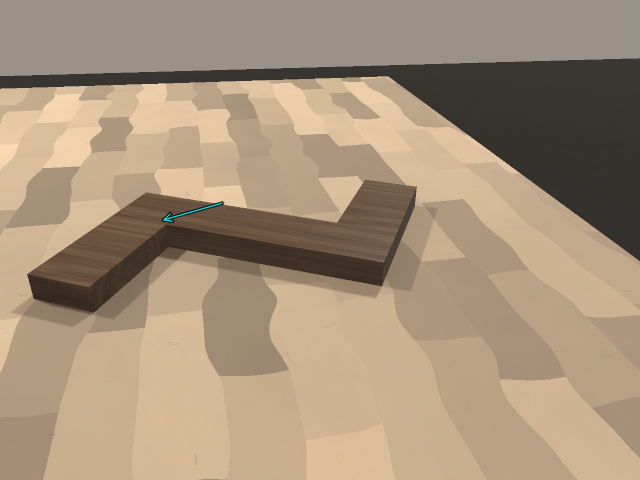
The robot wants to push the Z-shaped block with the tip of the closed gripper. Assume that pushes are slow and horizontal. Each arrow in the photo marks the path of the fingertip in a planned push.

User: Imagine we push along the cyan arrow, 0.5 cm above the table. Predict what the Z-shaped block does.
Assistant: It slides, and turns counterclockwise by about 10° (seen from above).
